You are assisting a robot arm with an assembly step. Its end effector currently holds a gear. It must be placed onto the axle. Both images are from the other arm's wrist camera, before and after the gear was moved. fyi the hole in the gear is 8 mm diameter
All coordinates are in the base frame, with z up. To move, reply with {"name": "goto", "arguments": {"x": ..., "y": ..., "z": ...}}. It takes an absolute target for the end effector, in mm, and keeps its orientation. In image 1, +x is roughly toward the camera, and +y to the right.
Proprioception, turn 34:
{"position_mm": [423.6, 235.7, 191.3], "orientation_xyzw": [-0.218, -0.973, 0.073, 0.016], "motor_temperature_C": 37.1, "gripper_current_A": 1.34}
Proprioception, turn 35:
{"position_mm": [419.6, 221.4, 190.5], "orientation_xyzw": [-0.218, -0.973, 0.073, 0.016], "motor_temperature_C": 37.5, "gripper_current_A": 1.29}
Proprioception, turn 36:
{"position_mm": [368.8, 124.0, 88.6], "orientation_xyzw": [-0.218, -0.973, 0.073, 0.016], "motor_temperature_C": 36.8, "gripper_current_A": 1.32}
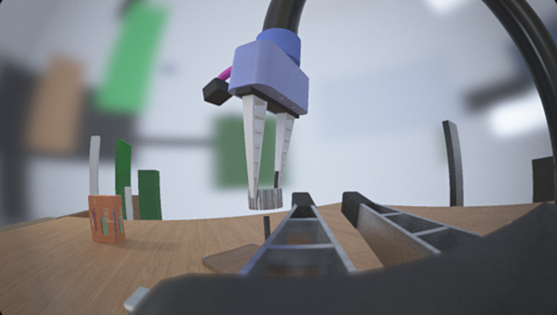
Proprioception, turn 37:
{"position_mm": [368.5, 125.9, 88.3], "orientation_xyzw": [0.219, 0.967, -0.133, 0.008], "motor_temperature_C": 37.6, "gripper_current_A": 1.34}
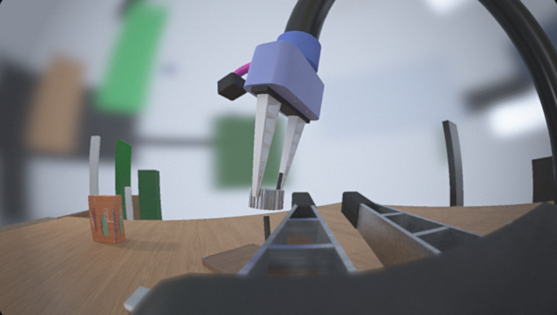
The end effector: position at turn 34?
[423.6, 235.7, 191.3]
